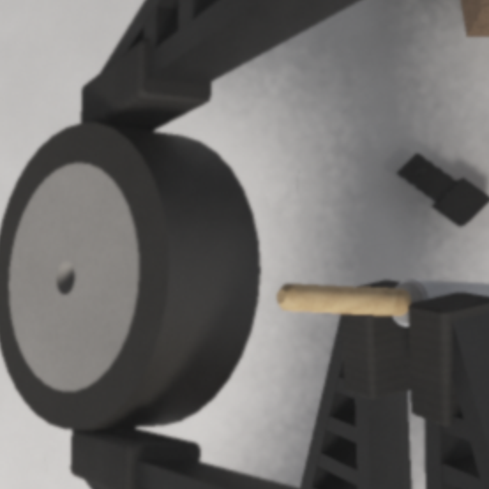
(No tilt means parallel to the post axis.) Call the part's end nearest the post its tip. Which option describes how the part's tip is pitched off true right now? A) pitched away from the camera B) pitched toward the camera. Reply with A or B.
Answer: A
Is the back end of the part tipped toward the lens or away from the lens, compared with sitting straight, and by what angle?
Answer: Toward the lens, 12°
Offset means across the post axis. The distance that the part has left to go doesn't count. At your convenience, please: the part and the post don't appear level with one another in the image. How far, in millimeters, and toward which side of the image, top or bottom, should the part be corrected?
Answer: Toward the bottom, 1.4 mm
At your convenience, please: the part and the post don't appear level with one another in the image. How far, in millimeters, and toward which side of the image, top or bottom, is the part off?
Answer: Toward the top, 1.4 mm
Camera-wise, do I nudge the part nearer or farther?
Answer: farther
